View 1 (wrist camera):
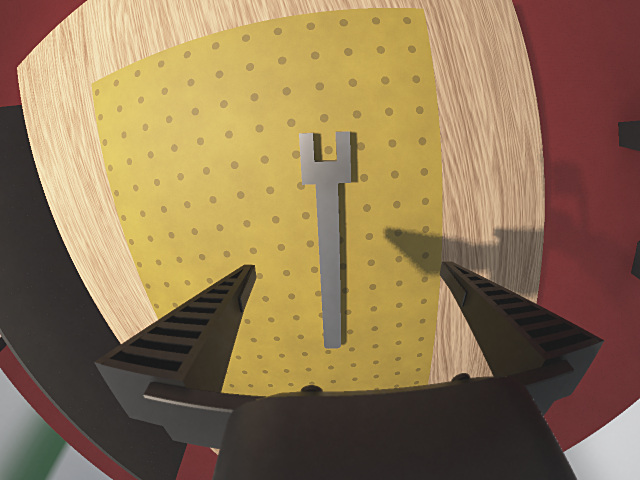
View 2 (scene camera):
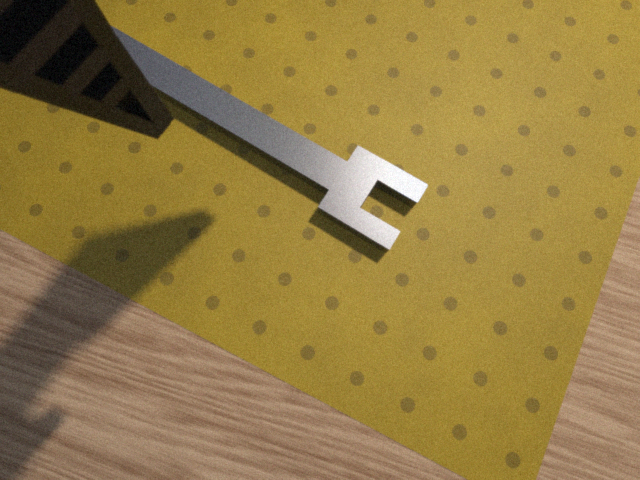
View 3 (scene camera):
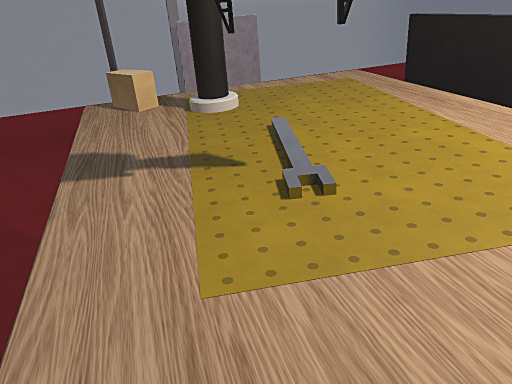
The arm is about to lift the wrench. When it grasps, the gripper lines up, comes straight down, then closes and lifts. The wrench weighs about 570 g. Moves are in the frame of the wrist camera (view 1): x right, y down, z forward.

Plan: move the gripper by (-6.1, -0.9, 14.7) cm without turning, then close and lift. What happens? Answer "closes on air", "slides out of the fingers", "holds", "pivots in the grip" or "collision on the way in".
collision on the way in

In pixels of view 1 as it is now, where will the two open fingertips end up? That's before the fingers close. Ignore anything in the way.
(230, 246) and (324, 245)
